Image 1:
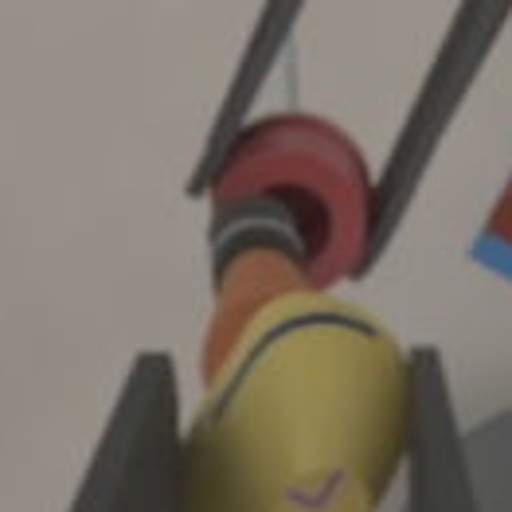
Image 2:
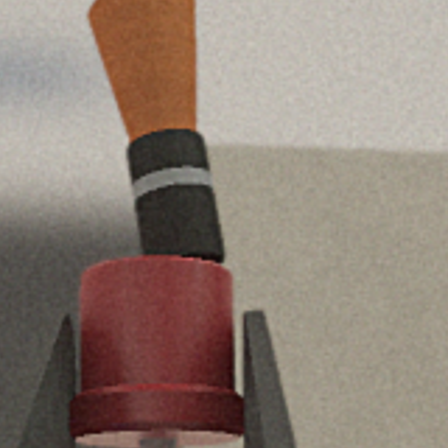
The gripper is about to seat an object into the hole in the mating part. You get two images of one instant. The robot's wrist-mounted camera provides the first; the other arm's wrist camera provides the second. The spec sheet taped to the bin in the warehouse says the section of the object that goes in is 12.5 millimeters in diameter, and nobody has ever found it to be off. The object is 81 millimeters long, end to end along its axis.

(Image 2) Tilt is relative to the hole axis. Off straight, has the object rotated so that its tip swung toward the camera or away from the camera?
Toward the camera
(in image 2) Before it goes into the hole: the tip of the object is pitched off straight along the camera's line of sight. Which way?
Toward the lens
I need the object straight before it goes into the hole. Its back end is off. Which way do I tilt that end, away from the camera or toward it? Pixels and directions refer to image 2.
Toward the camera.
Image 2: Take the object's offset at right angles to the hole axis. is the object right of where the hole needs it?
yes
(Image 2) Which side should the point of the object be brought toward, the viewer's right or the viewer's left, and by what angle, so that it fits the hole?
The viewer's left, 9°
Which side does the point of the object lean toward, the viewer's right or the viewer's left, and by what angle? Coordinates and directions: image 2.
The viewer's right, 9°
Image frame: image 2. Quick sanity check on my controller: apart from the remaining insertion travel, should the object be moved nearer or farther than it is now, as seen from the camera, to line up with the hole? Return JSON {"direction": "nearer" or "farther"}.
{"direction": "nearer"}
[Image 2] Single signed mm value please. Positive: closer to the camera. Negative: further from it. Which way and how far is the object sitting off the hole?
-3
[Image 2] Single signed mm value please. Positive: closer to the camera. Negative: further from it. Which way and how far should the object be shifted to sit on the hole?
3
